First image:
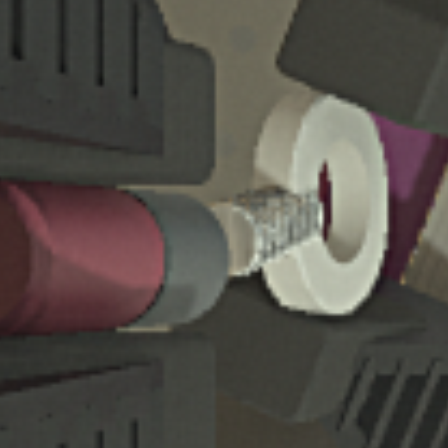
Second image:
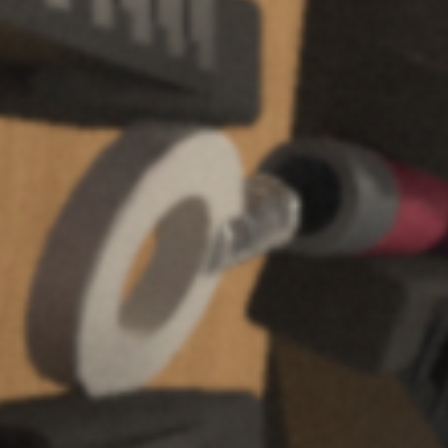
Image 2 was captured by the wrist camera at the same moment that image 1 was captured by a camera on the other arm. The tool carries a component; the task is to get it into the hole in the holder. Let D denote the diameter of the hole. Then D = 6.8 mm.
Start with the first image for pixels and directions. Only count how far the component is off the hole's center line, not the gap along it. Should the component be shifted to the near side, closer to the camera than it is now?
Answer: No

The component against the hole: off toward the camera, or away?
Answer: toward the camera

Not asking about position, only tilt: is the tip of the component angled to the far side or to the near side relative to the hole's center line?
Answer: Far side

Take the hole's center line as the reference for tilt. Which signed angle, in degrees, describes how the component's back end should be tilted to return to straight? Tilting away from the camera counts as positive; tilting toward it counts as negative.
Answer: +3°

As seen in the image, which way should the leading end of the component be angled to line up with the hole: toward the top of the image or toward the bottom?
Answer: top

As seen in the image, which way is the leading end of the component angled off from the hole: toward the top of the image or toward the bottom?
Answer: bottom

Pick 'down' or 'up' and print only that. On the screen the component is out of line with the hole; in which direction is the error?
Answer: up

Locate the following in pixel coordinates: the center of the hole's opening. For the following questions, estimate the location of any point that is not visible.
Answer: (167, 258)

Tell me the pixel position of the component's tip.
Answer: (224, 240)

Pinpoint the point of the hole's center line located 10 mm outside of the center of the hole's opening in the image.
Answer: (228, 258)

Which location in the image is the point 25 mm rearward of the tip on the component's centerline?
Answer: (359, 189)

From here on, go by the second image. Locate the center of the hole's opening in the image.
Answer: (303, 195)

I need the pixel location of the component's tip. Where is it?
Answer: (264, 211)

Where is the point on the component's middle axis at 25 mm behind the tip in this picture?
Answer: (80, 282)

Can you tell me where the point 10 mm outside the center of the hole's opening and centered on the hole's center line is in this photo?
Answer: (247, 190)

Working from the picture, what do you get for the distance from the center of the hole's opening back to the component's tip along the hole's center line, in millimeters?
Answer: 7.6 mm

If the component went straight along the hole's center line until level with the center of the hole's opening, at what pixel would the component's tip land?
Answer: (305, 214)

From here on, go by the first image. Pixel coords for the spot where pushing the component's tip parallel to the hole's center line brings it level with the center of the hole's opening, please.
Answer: (177, 239)
